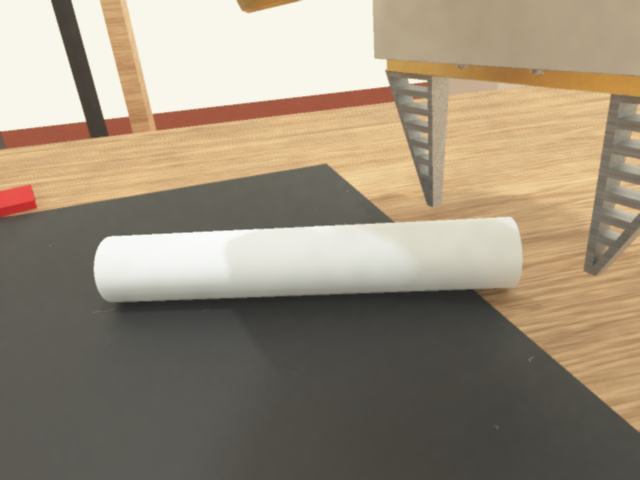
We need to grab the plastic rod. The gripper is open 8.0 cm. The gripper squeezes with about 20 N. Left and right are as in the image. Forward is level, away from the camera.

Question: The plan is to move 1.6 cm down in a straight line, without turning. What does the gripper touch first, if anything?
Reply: Nothing
